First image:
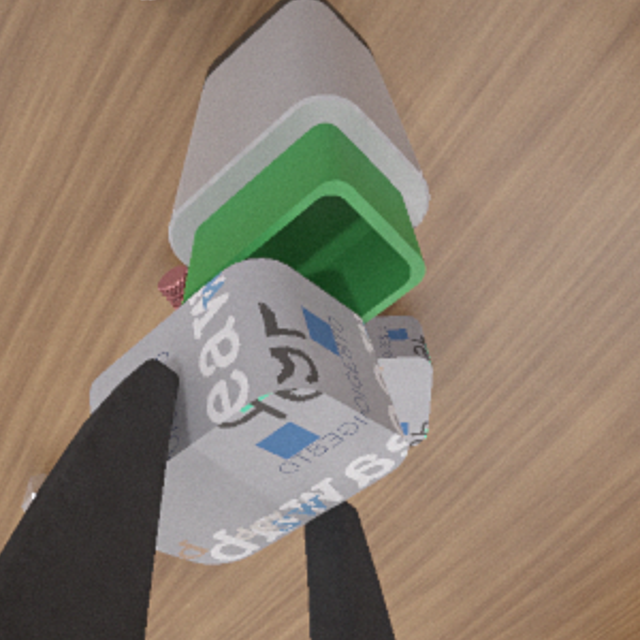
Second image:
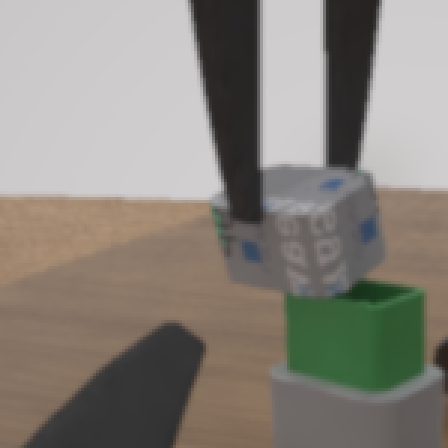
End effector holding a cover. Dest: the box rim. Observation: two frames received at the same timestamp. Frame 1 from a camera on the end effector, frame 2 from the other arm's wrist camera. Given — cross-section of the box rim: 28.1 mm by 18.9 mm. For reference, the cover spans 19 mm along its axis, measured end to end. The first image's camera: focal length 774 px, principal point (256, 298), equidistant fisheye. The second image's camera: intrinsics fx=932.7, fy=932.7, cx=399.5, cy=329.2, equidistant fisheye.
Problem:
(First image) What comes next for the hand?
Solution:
Swing the cover's rear end 11 degrees left and 11 degrees closer to the camera, pivoting on its leading end. Move the cover 9.6 mm right and 9.4 mm closer to the camera. Then slide it straight on.
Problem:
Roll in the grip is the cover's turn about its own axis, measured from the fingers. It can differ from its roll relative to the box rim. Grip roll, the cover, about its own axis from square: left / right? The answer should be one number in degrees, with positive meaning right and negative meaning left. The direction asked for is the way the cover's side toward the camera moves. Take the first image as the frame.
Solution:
0
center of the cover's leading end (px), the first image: (226, 364)
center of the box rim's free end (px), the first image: (302, 290)
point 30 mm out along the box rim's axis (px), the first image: (312, 461)
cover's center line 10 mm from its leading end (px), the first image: (238, 426)
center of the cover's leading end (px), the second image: (307, 266)
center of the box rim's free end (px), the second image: (354, 288)
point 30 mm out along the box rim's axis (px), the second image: (352, 152)
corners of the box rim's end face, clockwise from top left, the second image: (278, 288), (331, 272), (431, 288), (380, 307)
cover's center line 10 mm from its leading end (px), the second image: (298, 226)
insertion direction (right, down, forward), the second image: [0.00, 0.96, 0.29]
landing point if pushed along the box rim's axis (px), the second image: (307, 280)
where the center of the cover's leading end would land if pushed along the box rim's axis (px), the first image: (227, 348)
